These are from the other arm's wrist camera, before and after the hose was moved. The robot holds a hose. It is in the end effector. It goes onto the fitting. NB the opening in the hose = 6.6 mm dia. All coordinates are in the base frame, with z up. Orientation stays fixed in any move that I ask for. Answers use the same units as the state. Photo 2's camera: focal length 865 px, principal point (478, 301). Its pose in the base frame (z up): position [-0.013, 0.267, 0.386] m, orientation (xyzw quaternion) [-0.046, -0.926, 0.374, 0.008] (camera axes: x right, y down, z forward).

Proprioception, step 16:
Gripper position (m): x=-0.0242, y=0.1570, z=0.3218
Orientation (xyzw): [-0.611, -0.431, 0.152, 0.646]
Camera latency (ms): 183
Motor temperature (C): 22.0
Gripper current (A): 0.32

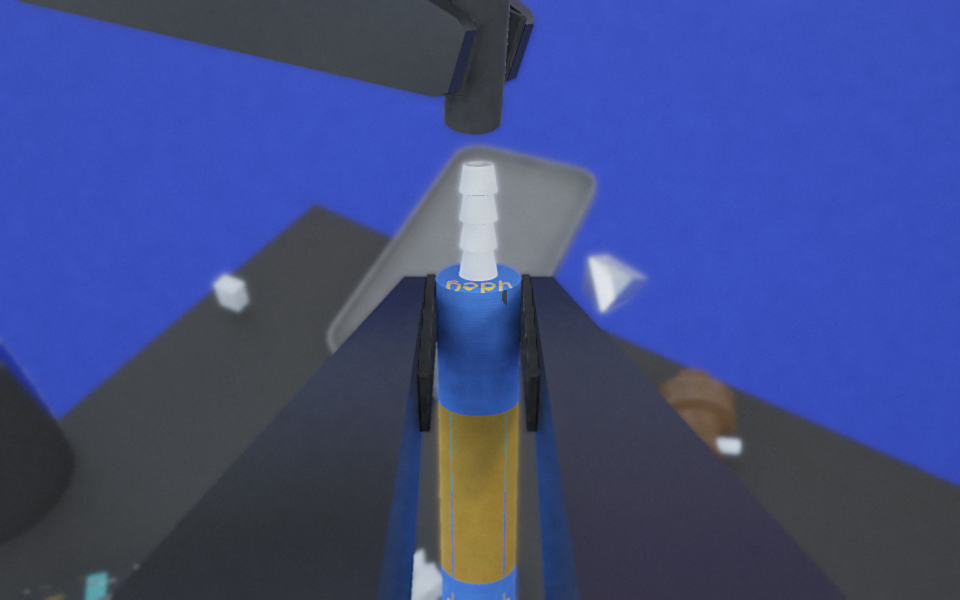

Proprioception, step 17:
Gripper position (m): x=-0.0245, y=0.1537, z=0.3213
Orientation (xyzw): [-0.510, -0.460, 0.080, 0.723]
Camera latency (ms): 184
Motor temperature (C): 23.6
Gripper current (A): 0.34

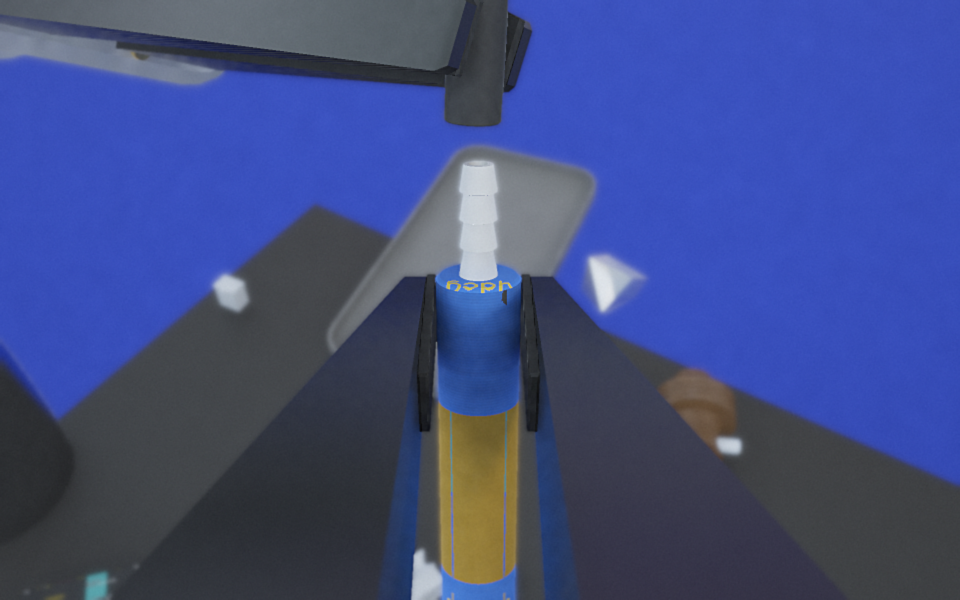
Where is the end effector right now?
x=-0.0245, y=0.1537, z=0.3213
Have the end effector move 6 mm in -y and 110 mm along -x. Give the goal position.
x=-0.1345, y=0.1477, z=0.3213
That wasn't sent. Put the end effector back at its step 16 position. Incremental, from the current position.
x=0.0003, y=0.0033, z=0.0005
